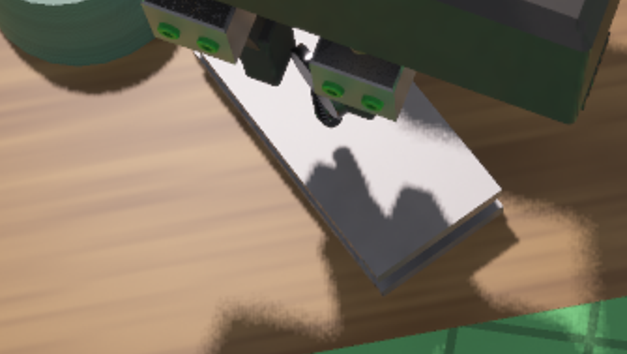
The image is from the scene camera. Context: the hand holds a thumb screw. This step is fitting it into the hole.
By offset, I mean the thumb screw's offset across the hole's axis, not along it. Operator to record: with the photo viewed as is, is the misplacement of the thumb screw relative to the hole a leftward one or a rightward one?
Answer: Leftward

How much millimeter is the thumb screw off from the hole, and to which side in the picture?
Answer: 1 mm to the left

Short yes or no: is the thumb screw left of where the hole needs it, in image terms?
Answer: Yes

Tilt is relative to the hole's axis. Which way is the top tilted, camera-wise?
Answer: Toward the camera.

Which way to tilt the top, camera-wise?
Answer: Away from the camera.

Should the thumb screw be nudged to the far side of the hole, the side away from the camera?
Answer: Yes

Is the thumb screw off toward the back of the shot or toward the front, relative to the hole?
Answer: Toward the front

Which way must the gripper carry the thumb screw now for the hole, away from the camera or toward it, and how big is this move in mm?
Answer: Away from the camera, 4 mm.
